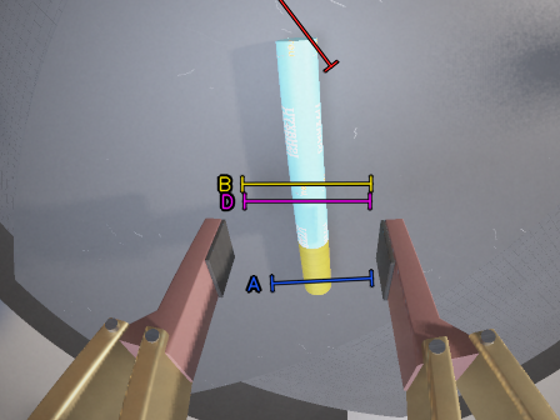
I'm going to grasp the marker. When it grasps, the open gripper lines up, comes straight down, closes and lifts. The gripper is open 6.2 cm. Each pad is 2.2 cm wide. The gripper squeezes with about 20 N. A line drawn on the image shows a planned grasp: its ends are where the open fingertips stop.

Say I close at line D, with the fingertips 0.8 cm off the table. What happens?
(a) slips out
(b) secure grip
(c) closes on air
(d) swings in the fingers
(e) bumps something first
b
